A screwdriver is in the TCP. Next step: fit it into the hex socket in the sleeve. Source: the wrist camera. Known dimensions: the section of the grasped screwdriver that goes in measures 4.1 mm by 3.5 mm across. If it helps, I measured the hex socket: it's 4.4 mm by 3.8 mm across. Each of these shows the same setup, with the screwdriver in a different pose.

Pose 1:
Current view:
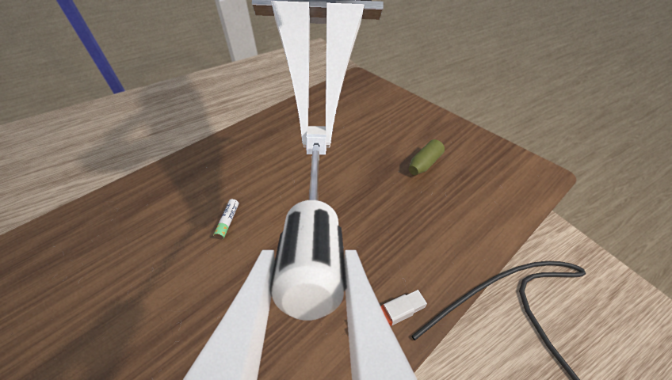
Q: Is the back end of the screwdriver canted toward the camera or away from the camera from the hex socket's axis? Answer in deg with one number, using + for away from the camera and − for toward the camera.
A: 0.0
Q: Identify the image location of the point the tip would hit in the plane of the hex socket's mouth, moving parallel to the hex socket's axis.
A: x=316, y=146

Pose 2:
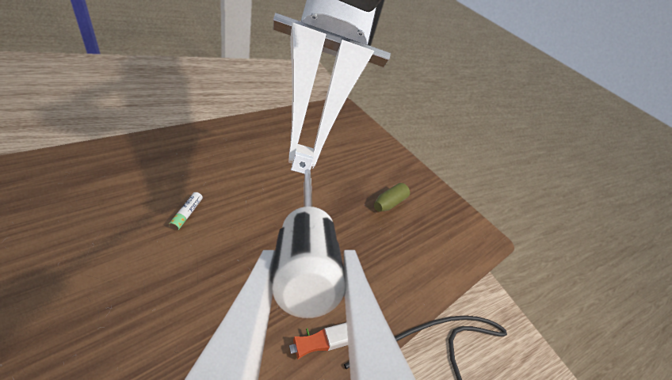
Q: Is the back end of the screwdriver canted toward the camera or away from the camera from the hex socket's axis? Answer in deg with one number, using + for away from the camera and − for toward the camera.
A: -5.7
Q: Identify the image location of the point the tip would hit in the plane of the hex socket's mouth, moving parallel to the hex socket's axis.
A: x=307, y=167

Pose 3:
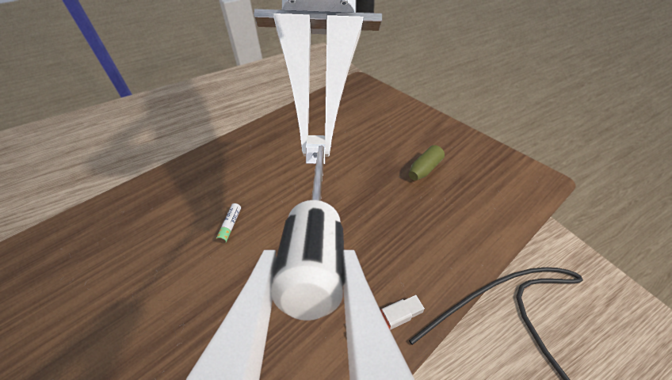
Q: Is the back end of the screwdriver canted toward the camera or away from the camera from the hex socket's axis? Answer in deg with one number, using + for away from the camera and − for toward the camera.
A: 0.0
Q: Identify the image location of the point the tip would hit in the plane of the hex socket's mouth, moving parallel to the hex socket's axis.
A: x=321, y=145

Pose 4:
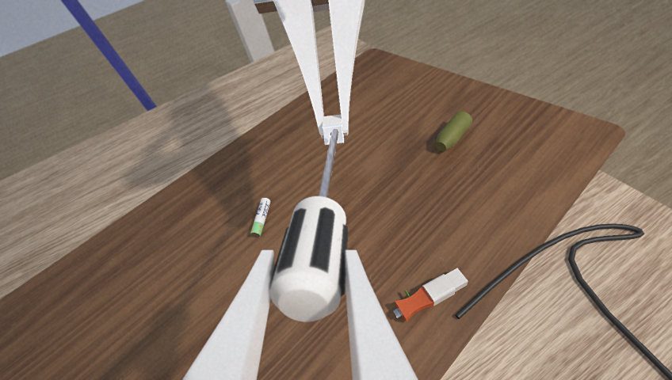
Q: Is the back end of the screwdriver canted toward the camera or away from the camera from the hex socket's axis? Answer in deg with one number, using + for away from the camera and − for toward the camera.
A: 3.7
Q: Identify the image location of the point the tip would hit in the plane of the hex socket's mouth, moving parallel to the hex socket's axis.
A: x=335, y=128

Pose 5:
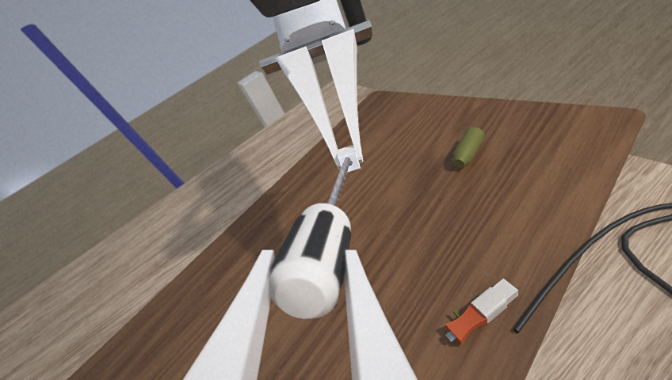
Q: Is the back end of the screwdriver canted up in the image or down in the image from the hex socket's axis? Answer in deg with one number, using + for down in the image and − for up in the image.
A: 3.0
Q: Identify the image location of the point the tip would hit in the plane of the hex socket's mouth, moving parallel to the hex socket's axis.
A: x=347, y=156
